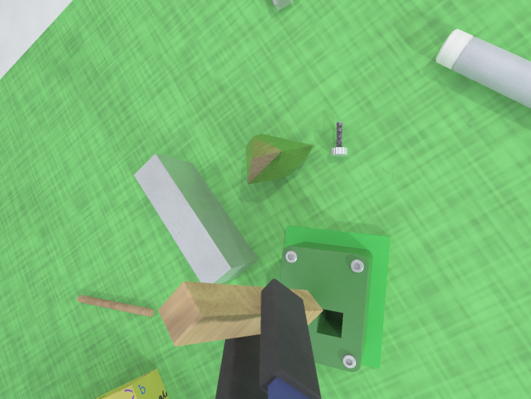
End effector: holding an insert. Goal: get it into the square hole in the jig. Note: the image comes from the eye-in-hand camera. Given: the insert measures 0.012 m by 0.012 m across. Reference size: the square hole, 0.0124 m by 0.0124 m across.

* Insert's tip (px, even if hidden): (307, 308)
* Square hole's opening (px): (329, 322)
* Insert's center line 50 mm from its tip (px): (248, 310)
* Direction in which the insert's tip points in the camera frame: [0.52, 0.25, 0.82]
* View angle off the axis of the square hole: 20°
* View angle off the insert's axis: 24°
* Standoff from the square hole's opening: 11.4 mm
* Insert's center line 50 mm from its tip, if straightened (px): (271, 346)
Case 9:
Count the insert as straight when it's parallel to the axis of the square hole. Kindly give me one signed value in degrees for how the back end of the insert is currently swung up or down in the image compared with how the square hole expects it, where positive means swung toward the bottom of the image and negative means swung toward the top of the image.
-12°
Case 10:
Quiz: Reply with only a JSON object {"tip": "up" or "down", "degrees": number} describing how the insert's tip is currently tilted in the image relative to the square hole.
{"tip": "down", "degrees": 12}
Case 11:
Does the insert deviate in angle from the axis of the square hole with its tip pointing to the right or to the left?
Right
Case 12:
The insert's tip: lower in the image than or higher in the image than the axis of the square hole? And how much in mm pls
Higher, 9.2 mm
